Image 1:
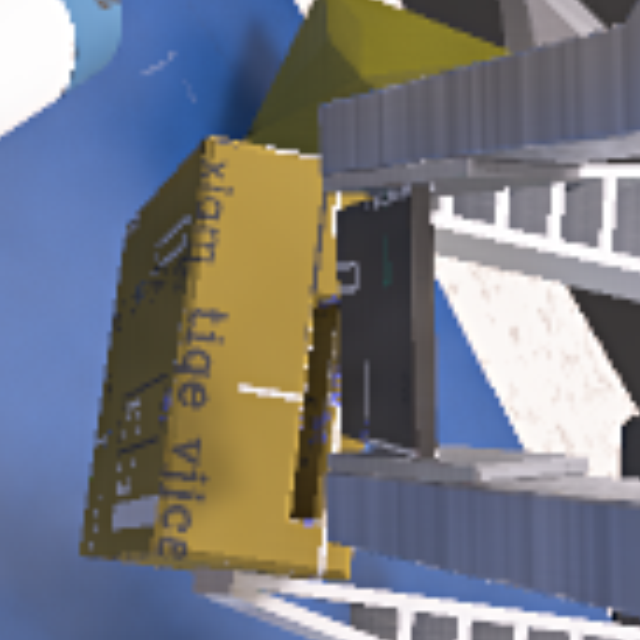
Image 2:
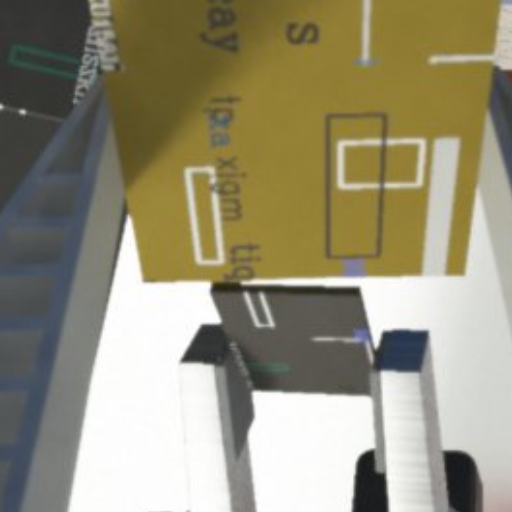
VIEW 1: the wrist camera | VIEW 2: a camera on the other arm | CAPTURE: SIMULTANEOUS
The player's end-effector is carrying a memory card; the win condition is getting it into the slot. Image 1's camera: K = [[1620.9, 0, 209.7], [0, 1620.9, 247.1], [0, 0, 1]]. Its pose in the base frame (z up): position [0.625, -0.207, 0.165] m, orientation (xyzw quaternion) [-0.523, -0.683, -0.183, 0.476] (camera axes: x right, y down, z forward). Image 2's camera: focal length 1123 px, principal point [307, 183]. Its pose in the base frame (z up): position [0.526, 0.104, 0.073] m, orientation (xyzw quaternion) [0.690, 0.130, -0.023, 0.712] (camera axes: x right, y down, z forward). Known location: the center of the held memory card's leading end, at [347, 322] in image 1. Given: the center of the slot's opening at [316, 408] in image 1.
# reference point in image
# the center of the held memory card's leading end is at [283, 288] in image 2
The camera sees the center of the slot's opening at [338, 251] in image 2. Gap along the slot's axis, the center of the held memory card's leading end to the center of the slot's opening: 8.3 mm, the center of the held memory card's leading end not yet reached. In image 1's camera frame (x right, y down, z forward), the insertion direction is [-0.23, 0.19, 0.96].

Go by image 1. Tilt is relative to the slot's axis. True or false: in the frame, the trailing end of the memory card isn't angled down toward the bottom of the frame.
False
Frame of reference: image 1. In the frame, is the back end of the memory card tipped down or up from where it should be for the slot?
down
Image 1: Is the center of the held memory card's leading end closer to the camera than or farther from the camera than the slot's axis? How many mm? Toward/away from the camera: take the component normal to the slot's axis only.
Farther, 4.1 mm
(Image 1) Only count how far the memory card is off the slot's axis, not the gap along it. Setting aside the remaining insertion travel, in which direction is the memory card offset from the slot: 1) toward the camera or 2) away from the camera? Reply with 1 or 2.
2
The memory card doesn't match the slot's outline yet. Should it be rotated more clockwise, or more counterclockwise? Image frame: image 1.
It should be rotated more clockwise.
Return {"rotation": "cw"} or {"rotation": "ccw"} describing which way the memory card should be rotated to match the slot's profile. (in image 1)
{"rotation": "cw"}
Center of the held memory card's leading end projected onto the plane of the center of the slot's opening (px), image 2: [281, 252]
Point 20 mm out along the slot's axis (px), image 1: [375, 389]
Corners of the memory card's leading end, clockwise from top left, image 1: [335, 209], [355, 209], [359, 435], [340, 435]
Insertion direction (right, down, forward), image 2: [-0.01, -0.71, -0.71]
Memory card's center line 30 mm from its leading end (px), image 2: [314, 384]
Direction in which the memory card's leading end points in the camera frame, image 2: [-0.17, -0.63, -0.76]
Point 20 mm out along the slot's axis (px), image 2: [338, 333]
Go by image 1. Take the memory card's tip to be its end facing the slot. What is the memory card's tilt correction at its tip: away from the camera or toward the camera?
The tip needs 9° toward the camera.
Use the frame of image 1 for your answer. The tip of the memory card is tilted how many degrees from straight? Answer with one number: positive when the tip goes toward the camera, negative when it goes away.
-9°
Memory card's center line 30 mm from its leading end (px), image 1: [418, 321]
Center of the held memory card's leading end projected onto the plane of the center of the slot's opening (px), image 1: [324, 332]
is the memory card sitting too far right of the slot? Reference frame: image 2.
no
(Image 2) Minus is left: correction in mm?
8.5 mm
